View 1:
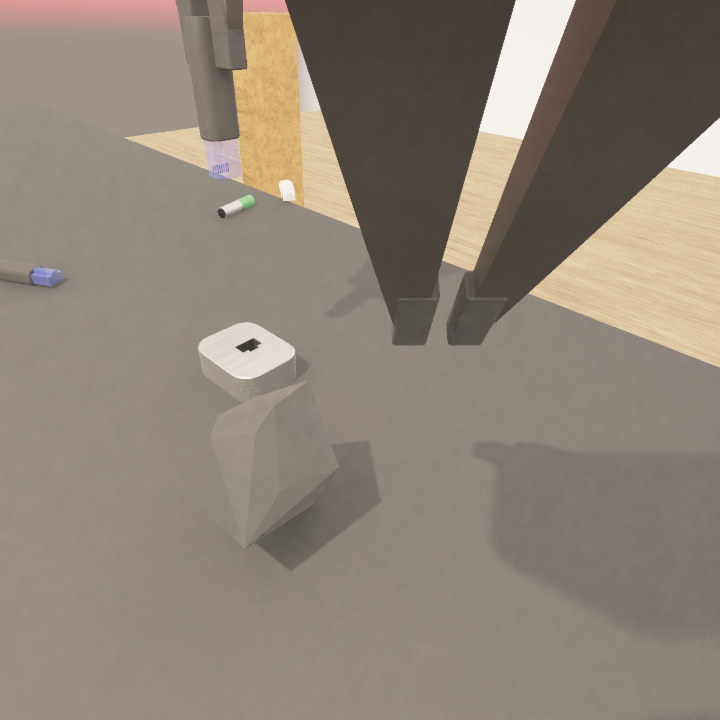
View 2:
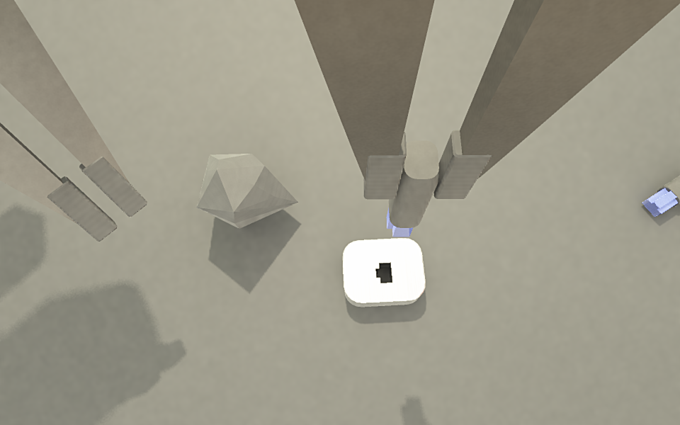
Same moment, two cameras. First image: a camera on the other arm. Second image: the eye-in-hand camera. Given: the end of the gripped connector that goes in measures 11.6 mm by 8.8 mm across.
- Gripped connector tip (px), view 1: (225, 175)
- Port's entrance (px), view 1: (248, 345)
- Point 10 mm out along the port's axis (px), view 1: (246, 329)
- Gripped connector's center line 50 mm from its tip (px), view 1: (206, 33)
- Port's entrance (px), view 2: (385, 272)
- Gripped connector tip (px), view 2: (400, 223)
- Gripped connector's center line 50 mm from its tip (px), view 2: (418, 167)
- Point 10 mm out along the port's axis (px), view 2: (387, 268)
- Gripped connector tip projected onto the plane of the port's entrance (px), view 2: (384, 272)
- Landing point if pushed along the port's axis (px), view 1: (249, 345)
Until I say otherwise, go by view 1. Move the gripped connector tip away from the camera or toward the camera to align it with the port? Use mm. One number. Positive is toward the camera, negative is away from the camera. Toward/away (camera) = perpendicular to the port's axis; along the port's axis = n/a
-1
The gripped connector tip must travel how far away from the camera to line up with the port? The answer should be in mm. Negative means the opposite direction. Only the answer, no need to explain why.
1
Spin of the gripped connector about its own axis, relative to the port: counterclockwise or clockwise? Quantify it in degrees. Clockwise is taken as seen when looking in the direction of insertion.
Clockwise, 3°
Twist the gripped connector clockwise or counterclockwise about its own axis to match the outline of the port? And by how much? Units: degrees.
Counterclockwise, 3°
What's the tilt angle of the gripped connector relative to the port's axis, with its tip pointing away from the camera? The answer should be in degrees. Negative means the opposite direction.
0
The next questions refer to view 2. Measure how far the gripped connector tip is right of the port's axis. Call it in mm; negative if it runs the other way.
-1
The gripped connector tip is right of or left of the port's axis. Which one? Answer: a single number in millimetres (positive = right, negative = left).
-1
